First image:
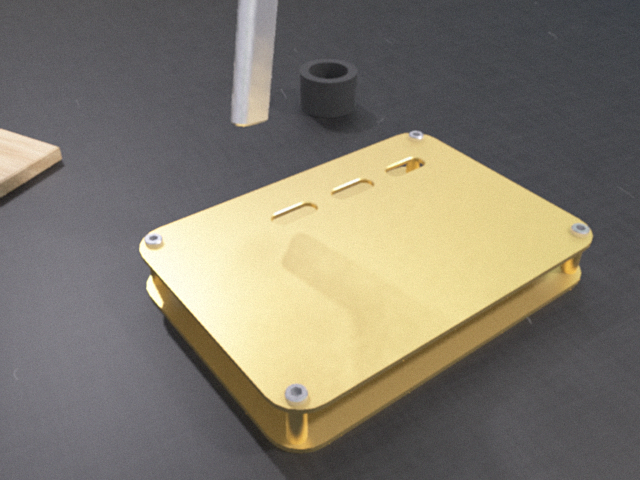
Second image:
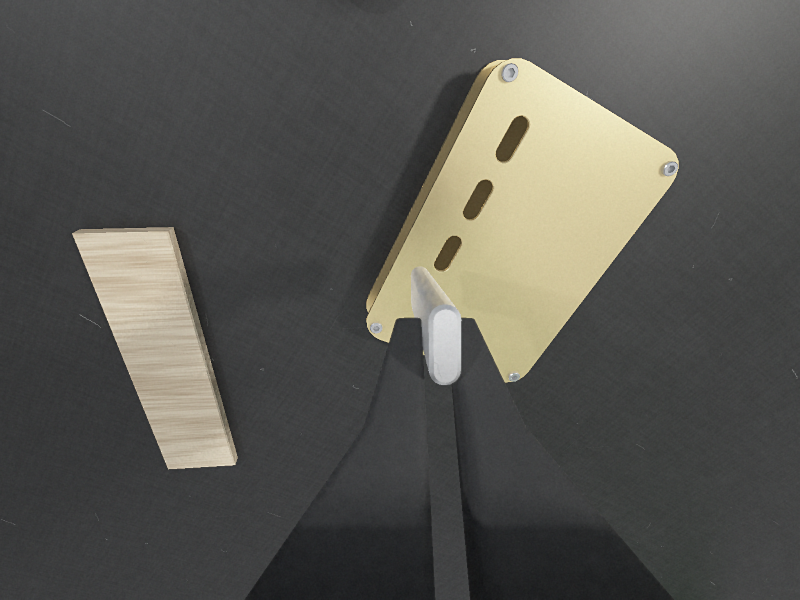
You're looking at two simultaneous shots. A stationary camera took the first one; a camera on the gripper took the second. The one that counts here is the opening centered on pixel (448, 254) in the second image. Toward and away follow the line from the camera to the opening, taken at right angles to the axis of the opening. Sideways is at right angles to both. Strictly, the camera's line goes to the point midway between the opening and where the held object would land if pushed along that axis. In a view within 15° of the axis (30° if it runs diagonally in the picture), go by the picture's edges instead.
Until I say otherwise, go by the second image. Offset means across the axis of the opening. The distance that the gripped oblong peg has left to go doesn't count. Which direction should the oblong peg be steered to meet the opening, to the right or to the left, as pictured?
It should be steered to the right.
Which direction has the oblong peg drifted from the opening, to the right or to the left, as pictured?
It has drifted to the left.
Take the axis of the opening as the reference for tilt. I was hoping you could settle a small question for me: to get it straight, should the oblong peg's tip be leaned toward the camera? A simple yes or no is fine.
Yes
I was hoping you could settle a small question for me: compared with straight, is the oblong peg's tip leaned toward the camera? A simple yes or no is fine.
No
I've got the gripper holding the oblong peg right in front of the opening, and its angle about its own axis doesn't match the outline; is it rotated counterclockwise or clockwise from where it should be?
It's rotated 26° counterclockwise from where it should be.
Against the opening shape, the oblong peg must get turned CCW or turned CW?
CW
